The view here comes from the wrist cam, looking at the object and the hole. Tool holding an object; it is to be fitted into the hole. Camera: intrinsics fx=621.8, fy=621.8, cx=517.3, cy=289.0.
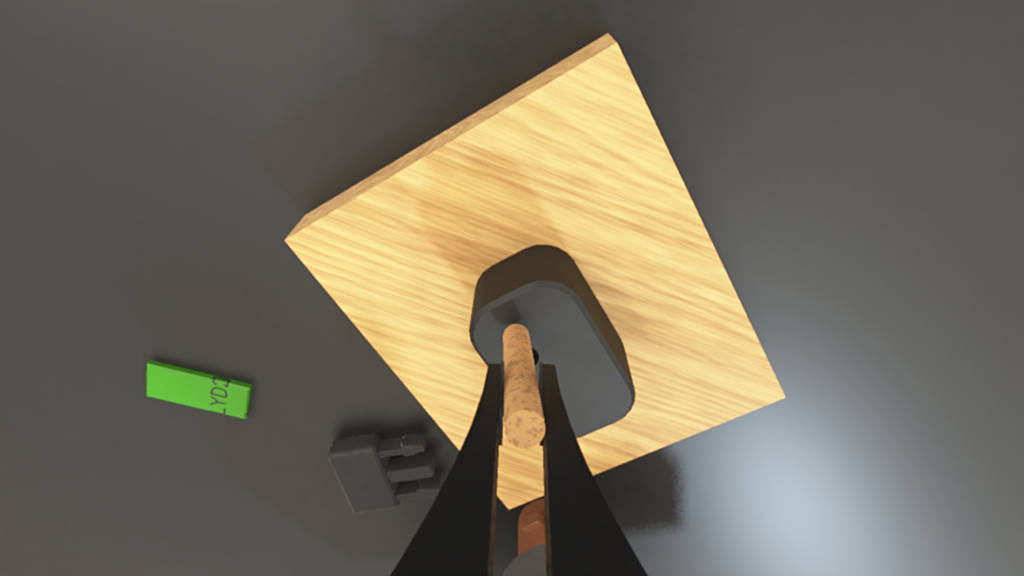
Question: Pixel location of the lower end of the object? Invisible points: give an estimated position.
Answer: [516, 336]
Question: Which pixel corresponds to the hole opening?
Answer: [525, 357]
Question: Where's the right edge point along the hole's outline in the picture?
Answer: [539, 357]
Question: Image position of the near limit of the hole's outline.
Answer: [526, 346]
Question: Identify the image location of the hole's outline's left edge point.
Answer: [512, 357]
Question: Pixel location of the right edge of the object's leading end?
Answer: [529, 336]
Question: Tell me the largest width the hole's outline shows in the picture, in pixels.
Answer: 27
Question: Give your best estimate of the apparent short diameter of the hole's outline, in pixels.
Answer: 22
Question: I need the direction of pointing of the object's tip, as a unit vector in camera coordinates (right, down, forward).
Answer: [-0.03, -0.18, 0.98]
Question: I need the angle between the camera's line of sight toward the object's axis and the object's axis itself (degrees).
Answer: 15.0
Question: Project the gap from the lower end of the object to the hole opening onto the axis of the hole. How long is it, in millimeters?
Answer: 3.2 mm
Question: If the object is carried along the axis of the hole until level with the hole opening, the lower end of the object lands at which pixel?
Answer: [516, 329]
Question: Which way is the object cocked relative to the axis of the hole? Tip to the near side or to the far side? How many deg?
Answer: 18.3° to the far side
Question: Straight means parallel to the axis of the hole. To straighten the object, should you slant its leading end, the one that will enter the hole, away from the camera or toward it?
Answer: toward
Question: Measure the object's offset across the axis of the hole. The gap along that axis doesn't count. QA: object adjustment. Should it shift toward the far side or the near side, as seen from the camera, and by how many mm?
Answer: Far side, 9.1 mm
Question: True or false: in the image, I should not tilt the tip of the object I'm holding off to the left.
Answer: True
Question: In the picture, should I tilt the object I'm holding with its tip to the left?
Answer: No
